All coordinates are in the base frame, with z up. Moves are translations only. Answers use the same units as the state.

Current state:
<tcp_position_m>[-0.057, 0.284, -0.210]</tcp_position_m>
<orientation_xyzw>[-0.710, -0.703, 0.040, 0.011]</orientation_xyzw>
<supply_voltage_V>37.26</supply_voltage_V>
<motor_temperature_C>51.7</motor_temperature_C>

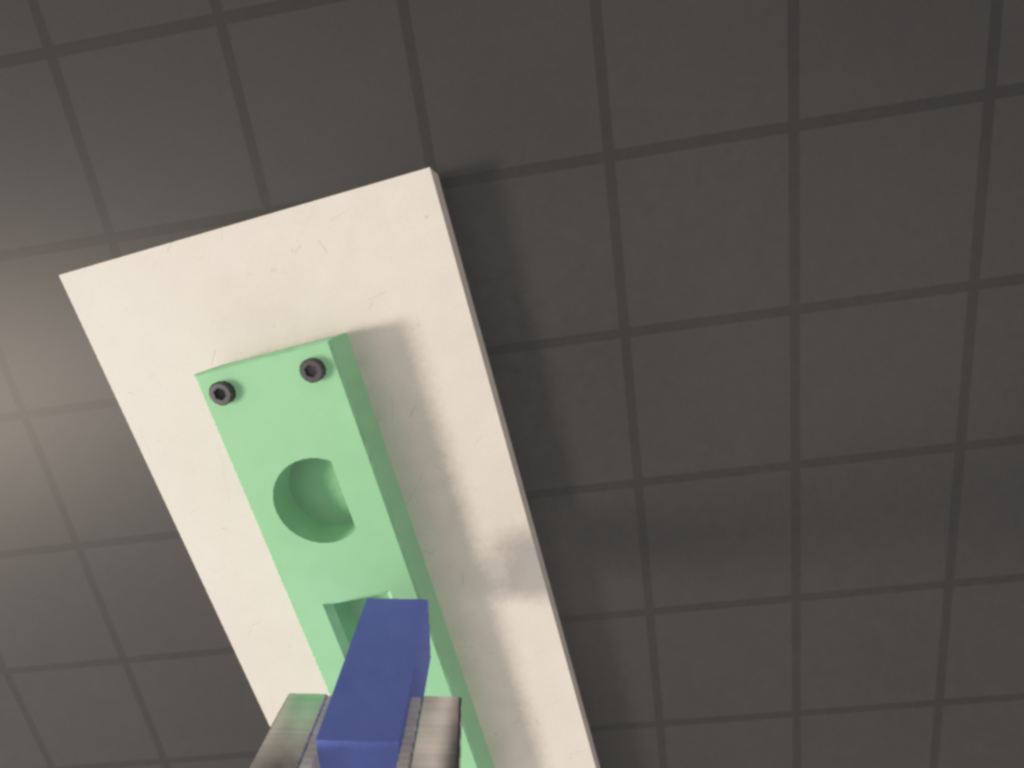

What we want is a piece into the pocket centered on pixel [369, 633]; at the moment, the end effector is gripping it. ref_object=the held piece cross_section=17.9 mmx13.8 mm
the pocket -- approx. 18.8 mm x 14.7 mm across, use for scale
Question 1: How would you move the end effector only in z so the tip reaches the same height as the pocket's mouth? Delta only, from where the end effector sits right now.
[0.000, 0.000, -0.008]
